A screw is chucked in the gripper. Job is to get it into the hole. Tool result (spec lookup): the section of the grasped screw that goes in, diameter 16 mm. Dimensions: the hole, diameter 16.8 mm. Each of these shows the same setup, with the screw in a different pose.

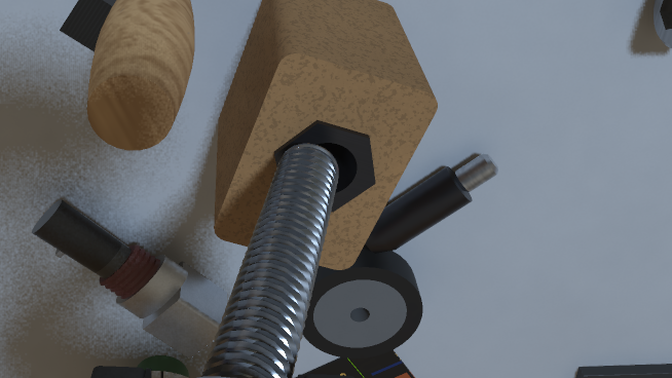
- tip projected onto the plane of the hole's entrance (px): (307, 155)
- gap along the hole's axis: 6.2 mm

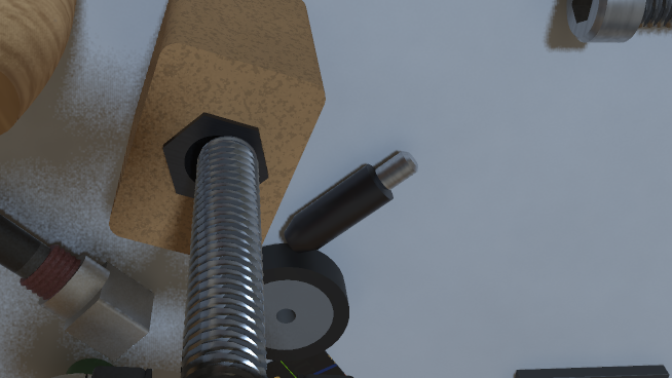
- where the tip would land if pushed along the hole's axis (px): (227, 158)
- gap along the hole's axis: 1.1 mm

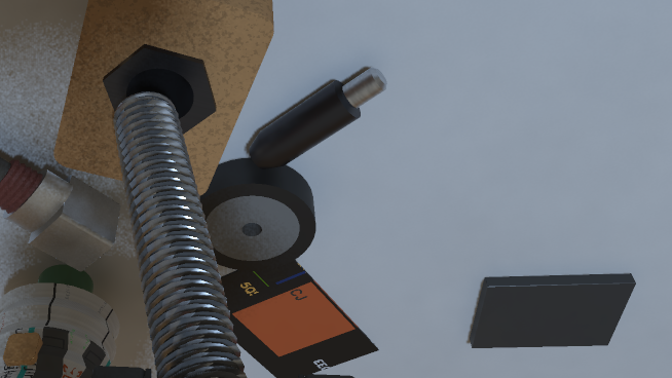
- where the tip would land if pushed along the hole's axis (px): (146, 103)
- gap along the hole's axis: 4.6 mm

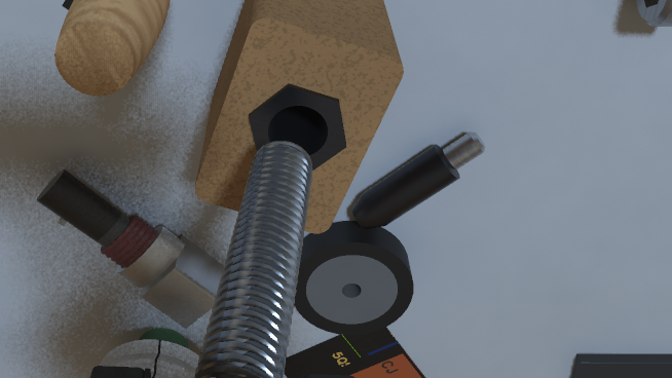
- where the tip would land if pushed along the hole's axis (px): (283, 128)
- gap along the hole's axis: 19.2 mm

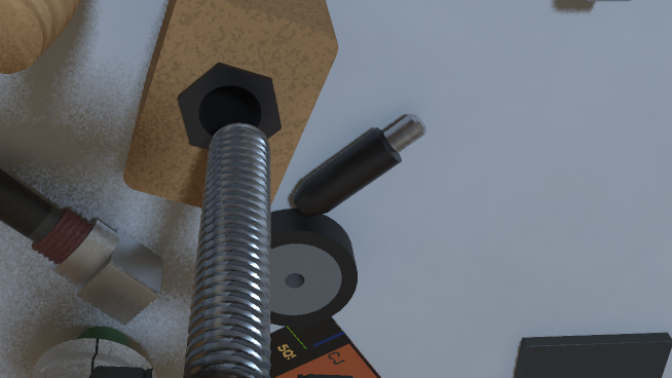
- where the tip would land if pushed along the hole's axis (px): (239, 126)
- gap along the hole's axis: 10.8 mm

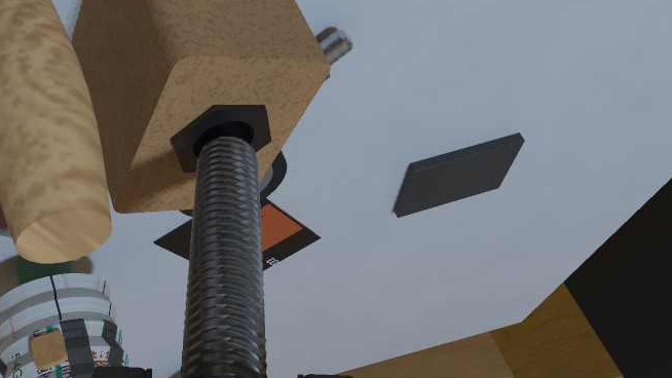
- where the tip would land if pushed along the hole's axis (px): (222, 147)
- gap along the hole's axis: 4.3 mm

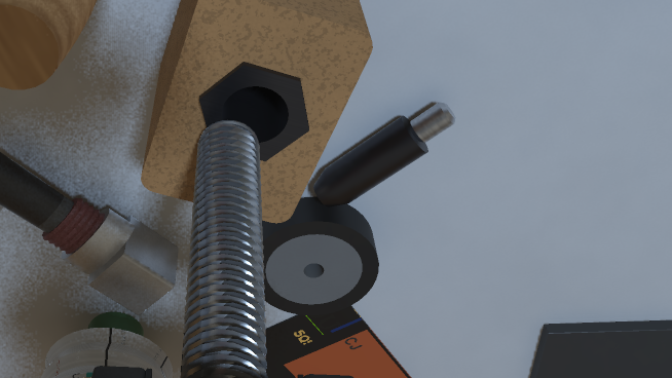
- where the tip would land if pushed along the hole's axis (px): (228, 143)
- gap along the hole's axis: 0.1 mm

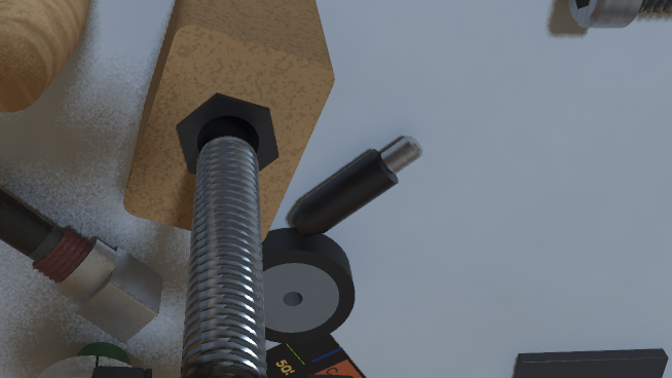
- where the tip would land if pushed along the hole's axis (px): (228, 142)
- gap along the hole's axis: 9.1 mm
